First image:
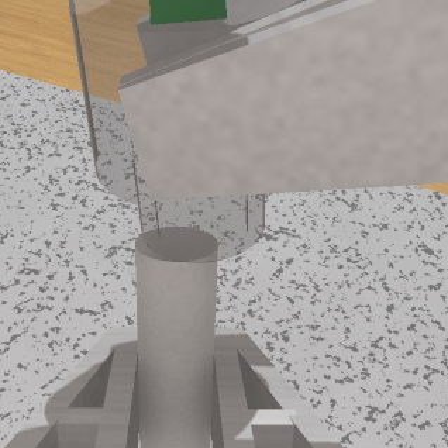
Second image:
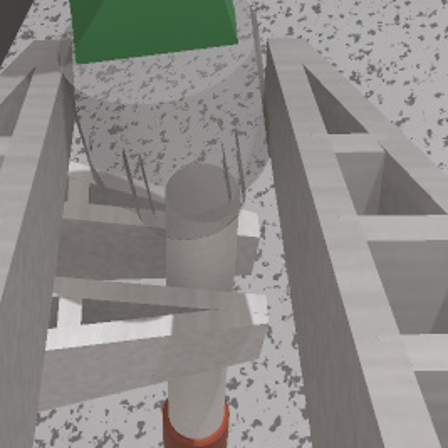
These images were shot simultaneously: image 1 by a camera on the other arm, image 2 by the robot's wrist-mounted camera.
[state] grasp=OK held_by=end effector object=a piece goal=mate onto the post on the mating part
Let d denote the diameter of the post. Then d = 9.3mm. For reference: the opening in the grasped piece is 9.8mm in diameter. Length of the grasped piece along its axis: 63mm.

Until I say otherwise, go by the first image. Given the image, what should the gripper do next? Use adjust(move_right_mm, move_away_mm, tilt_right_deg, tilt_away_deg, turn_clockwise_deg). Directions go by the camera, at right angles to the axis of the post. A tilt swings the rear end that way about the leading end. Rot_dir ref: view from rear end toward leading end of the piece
adjust(-2.9, 1.5, 5, 9, 0)
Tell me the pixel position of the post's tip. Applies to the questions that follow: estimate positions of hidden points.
(176, 243)
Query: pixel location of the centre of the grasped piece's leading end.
(202, 228)
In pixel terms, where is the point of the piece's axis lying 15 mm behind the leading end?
(194, 95)
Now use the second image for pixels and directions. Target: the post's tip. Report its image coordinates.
(202, 192)
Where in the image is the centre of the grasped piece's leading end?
(190, 198)
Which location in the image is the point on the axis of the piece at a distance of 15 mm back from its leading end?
(171, 105)
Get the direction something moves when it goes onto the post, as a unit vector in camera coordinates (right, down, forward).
[0.00, 0.72, 0.70]
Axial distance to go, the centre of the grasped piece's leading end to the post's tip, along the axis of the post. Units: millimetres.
2 mm
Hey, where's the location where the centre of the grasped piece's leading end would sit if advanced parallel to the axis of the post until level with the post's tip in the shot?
(190, 210)
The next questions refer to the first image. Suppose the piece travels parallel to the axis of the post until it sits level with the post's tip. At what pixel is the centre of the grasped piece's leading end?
(202, 249)
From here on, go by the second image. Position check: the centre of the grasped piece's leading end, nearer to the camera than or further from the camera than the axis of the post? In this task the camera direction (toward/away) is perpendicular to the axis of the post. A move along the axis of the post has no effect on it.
nearer
